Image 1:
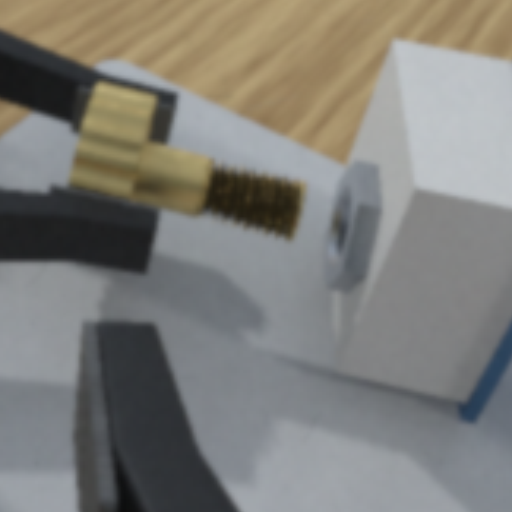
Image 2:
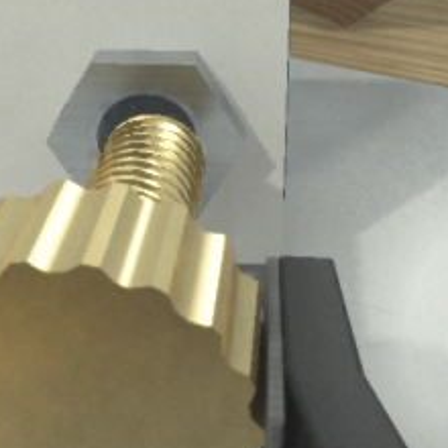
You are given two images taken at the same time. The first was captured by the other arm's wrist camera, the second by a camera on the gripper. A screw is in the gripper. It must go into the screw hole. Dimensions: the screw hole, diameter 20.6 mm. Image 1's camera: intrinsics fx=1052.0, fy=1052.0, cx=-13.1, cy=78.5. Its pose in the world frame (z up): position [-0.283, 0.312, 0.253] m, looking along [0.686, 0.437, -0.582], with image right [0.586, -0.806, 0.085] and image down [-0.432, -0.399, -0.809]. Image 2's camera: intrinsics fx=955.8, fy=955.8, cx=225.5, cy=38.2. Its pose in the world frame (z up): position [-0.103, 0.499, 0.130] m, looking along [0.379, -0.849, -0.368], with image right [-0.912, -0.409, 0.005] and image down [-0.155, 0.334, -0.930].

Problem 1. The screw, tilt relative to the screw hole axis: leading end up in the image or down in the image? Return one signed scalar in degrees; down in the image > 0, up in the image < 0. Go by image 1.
2
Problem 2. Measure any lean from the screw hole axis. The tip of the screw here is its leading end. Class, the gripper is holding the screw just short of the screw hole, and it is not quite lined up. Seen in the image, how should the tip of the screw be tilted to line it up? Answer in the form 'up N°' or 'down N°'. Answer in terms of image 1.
up 2°
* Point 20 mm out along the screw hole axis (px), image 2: [134, 195]
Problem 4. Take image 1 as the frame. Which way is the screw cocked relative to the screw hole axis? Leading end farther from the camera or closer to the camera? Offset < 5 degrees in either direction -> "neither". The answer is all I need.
neither
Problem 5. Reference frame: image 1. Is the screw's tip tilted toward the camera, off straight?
Yes.
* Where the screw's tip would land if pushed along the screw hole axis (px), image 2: [161, 126]
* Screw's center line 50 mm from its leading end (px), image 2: [99, 331]
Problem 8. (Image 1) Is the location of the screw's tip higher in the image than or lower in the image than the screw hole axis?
Higher
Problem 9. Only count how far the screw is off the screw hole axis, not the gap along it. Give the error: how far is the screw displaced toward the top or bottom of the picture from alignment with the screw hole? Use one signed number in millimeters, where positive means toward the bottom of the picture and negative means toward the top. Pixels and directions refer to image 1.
-1.1 mm
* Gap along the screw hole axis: 13.6 mm
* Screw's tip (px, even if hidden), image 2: [154, 159]
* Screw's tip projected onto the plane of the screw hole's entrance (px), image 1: [344, 221]
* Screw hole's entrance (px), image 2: [145, 144]
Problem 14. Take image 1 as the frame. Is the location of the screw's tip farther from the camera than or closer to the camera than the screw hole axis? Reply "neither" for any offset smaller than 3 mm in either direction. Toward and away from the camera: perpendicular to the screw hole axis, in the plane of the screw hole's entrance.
Closer
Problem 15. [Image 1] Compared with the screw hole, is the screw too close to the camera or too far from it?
Too close
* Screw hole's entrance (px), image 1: [339, 224]
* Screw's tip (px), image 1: [298, 211]
